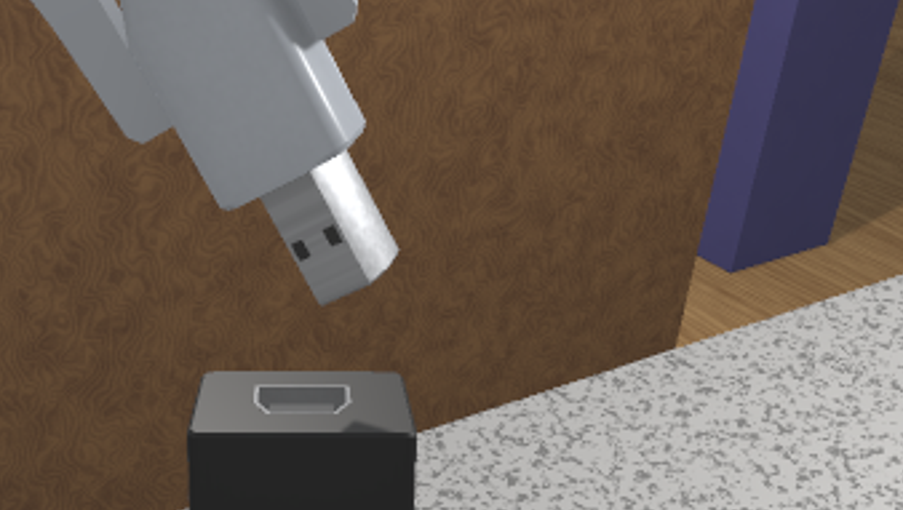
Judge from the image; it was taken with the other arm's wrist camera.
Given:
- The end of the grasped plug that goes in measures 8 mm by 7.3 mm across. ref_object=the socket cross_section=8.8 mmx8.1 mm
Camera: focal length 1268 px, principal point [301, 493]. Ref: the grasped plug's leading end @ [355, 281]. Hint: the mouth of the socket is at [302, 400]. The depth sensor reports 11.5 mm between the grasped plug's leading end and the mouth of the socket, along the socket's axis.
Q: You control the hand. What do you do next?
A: Tilt the grasped plug's rear end 29° right, pivoting on its tip. Roll it 20° counterclockwise, as seen from its rear end. Move the grasped plug 5.1 mm left and 1.4 mm to the near side. Then guide it straight in.

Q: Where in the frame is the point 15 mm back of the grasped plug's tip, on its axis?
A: [279, 141]

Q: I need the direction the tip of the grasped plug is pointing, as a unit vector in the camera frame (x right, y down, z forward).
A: [0.48, 0.81, 0.33]

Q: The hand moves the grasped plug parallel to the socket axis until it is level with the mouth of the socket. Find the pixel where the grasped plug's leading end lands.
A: [353, 396]

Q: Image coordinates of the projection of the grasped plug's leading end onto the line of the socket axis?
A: [302, 284]
